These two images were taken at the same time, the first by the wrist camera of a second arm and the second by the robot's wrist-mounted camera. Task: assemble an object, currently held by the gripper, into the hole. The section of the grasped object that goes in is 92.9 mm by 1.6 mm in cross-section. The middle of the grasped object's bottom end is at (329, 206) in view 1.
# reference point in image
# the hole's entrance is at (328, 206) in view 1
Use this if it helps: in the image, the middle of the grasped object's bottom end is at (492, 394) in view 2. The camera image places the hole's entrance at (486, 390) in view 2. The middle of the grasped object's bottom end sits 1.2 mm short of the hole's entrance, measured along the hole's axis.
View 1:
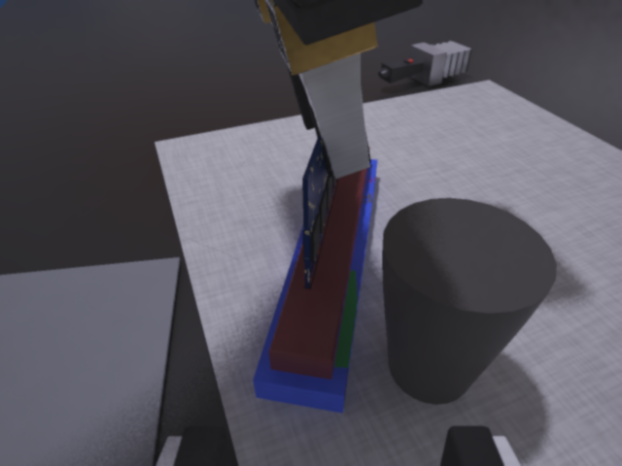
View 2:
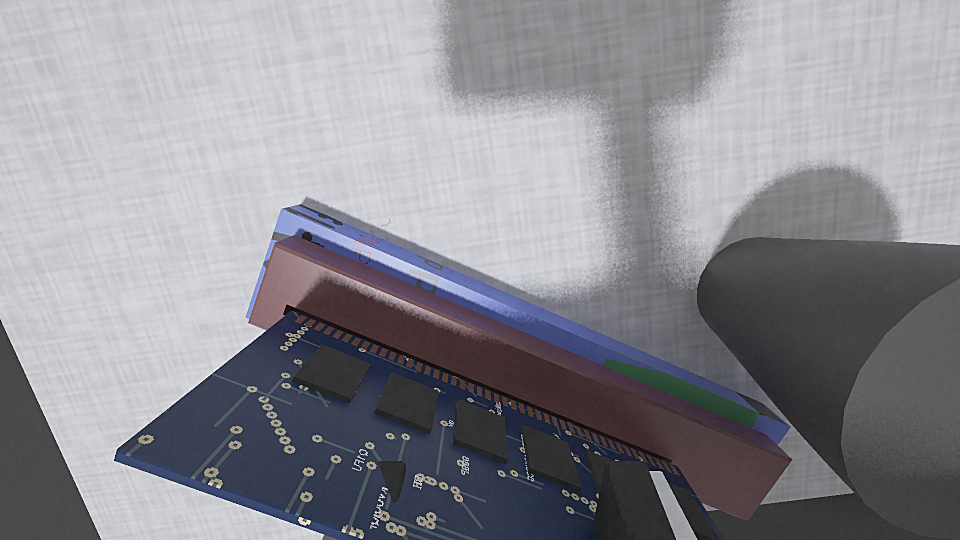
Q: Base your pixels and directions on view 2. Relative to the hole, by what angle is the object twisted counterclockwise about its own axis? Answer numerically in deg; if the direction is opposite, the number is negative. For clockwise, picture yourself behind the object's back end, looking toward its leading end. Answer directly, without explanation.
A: 0
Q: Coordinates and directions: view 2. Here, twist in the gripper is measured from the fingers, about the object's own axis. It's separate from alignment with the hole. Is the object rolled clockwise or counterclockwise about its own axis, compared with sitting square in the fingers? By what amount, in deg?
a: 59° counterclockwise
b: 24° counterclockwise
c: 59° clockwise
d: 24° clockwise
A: d
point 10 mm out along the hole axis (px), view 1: (329, 186)
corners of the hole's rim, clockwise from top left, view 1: (340, 151), (345, 152), (311, 286), (304, 285)
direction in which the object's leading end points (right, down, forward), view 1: [0.01, 0.76, 0.65]
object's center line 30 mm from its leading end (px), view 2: (498, 500)
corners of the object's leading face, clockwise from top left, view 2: (302, 314), (668, 462), (665, 467), (300, 321)
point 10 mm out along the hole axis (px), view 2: (487, 417)
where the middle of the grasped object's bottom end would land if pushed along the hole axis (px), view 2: (492, 392)
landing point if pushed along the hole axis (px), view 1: (329, 208)
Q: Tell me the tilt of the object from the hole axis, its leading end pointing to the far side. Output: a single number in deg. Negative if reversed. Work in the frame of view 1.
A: 0
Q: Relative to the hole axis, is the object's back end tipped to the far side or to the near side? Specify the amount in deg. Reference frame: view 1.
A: 0°
